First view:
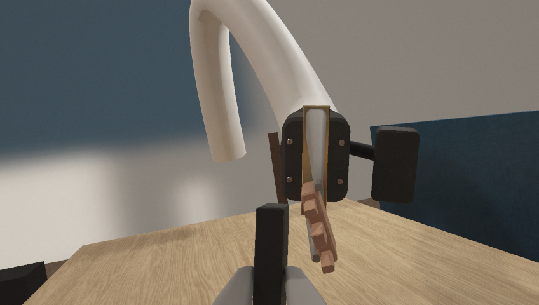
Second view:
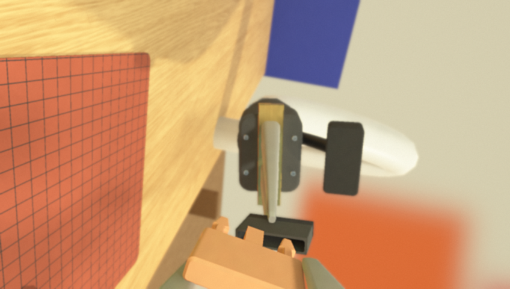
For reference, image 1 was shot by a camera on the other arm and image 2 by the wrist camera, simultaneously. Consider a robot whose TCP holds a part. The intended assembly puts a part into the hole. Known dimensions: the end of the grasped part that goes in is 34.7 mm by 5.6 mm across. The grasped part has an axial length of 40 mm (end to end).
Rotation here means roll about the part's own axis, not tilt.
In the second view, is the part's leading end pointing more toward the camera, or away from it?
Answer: Away

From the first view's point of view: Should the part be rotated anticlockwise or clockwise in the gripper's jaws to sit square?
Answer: Clockwise

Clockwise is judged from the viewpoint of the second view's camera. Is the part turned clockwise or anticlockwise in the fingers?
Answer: Clockwise

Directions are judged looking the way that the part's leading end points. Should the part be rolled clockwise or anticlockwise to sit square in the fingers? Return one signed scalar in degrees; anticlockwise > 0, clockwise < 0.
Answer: 18

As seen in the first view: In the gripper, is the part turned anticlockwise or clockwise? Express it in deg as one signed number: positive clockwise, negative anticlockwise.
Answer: -18
